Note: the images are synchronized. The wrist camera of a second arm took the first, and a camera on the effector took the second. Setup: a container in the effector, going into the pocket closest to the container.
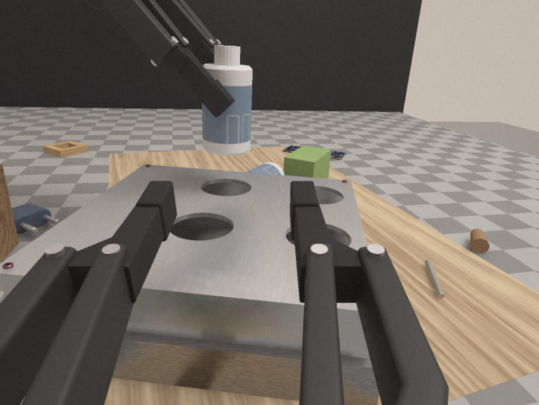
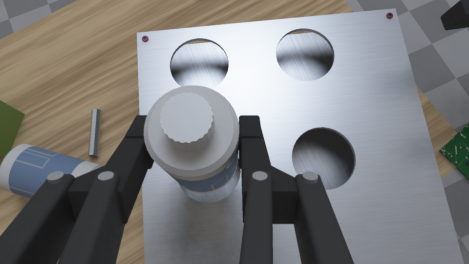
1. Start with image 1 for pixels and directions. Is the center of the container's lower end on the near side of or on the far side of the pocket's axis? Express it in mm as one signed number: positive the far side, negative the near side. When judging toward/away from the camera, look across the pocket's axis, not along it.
0.0
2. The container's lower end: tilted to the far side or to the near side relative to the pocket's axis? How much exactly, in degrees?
0.0°
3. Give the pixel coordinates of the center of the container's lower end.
[226, 150]
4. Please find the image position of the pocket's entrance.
[226, 186]
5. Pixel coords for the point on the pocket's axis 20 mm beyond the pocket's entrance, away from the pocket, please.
[226, 161]
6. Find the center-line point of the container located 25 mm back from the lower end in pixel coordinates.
[226, 115]
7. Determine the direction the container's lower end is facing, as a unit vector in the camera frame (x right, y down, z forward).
[-0.05, 0.93, 0.37]
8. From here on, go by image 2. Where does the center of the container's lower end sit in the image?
[204, 160]
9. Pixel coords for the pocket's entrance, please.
[208, 169]
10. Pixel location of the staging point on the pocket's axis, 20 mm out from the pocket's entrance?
[205, 163]
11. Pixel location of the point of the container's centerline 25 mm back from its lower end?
[199, 149]
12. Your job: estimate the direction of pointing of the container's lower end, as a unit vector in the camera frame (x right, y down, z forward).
[0.00, 0.27, 0.96]
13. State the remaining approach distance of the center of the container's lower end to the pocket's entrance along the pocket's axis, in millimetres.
28.4 mm
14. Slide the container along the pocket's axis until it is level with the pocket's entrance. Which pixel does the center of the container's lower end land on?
[208, 169]
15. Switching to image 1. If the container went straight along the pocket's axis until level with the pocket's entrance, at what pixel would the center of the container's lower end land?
[226, 186]
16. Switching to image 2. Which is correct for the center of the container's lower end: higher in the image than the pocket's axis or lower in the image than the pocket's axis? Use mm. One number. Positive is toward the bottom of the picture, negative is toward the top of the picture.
-0.1
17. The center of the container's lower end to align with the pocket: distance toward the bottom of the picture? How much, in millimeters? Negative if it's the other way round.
0.1
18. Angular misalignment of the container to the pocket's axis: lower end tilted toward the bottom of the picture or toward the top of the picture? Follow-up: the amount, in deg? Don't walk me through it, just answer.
0.0°
